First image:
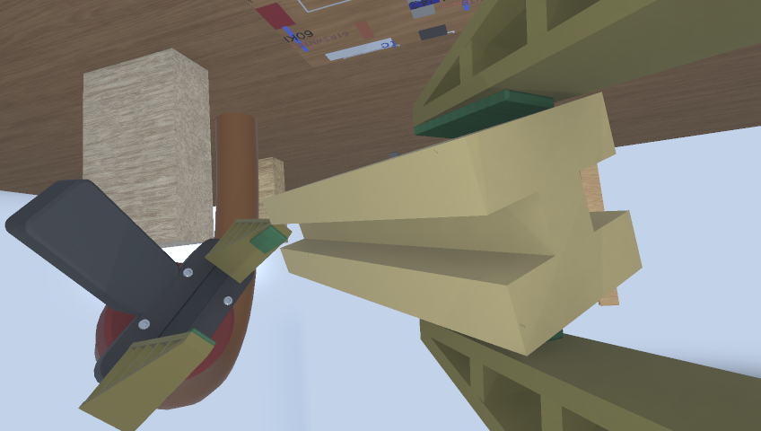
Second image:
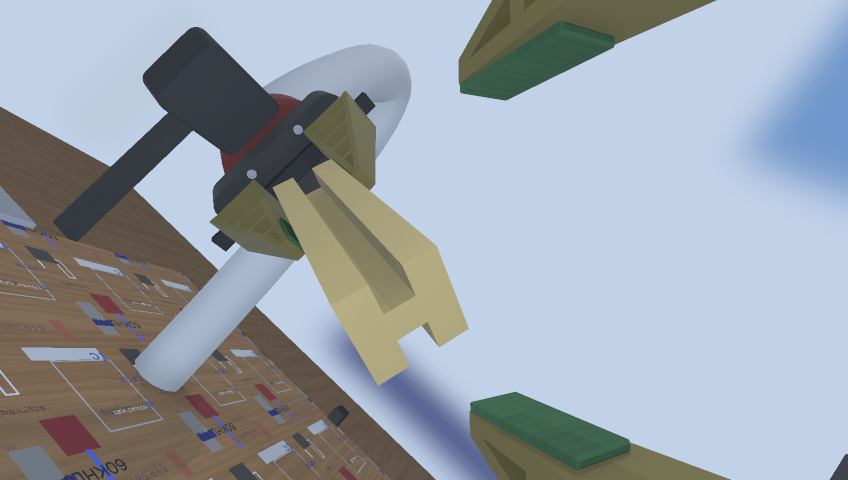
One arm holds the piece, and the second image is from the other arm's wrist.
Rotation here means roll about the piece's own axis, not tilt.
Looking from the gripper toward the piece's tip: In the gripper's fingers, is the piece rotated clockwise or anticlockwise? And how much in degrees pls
18° anticlockwise
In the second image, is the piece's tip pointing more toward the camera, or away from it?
Toward
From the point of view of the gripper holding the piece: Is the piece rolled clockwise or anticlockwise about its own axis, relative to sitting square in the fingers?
Anticlockwise
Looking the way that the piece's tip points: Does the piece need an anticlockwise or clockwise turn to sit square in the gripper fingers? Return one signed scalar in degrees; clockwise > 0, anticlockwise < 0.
18
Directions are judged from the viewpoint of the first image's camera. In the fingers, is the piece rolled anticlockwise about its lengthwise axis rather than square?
Yes
